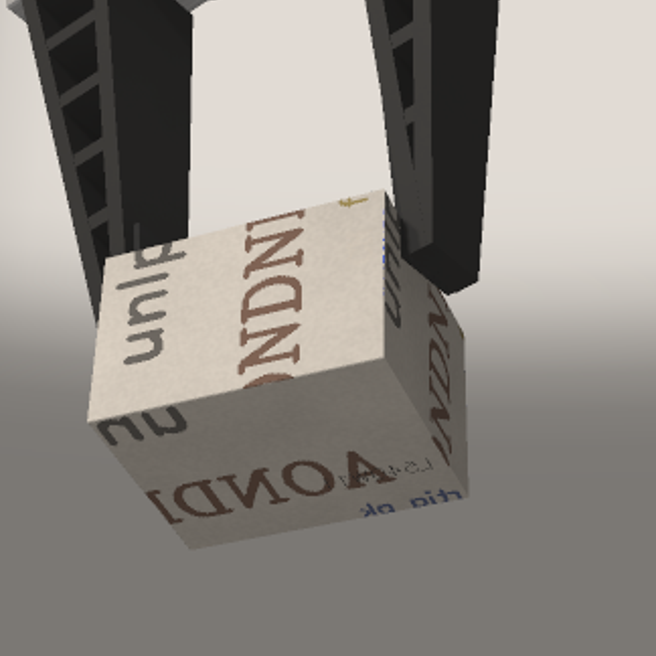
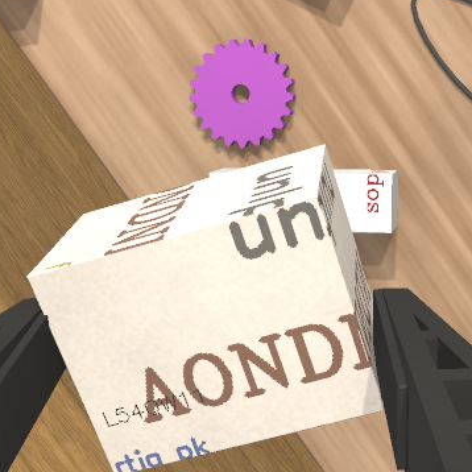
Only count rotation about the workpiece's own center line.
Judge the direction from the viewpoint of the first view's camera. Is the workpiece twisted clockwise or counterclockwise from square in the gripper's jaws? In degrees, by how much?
clockwise, 16°

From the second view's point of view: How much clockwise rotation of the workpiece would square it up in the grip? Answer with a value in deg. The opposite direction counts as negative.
16

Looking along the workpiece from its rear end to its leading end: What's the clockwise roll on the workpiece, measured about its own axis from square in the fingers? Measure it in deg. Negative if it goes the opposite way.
-16

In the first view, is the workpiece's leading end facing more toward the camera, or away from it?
toward

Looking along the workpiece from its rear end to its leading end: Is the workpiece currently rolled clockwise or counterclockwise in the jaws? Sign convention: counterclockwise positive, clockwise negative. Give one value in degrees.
16

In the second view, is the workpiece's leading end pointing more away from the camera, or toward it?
away
